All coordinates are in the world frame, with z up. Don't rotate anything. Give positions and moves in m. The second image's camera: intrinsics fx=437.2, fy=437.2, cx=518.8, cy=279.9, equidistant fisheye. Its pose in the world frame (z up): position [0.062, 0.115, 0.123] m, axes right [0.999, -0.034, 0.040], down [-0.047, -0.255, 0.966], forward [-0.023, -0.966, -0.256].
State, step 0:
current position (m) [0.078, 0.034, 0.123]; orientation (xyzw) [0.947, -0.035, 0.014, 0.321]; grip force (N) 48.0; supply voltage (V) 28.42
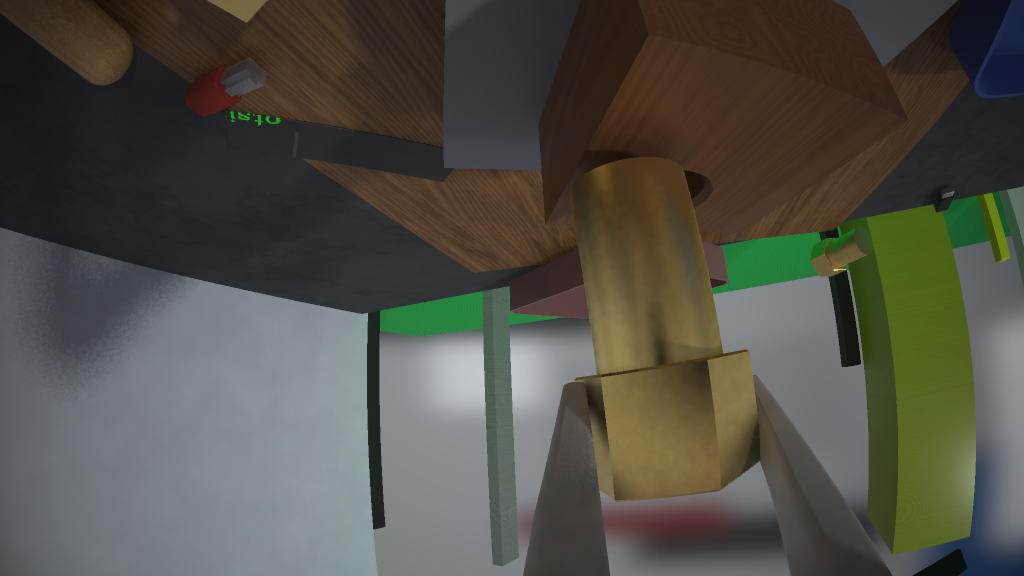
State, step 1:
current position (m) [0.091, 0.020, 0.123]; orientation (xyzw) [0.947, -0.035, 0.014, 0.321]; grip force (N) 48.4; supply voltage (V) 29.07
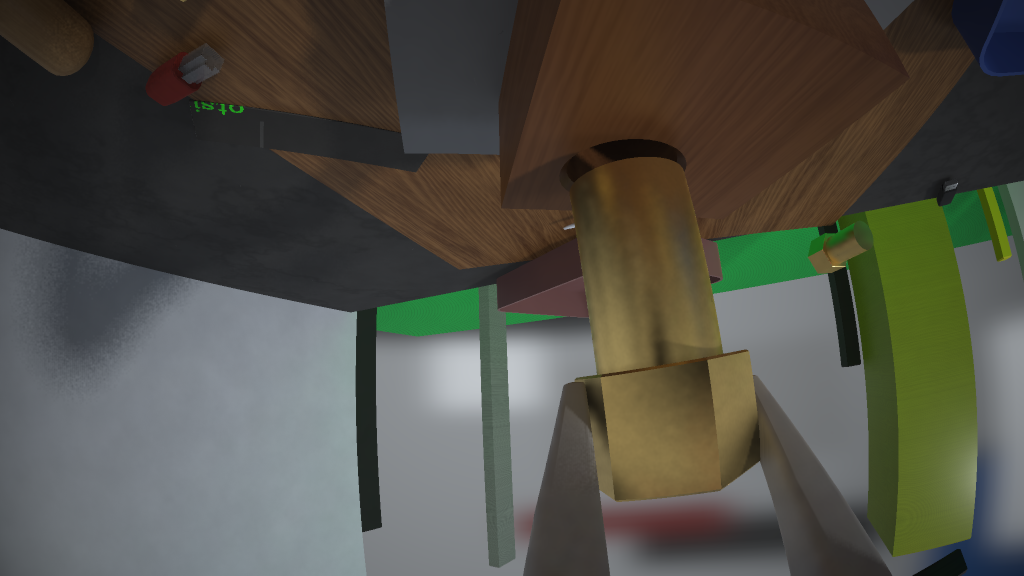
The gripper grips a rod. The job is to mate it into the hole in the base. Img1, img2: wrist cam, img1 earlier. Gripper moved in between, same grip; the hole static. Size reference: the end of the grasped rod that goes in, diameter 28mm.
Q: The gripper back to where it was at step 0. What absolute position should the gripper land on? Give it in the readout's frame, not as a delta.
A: [0.078, 0.034, 0.123]
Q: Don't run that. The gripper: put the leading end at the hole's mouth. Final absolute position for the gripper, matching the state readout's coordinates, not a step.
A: [0.092, 0.015, 0.117]
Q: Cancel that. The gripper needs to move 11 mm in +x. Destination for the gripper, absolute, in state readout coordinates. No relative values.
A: [0.102, 0.020, 0.123]
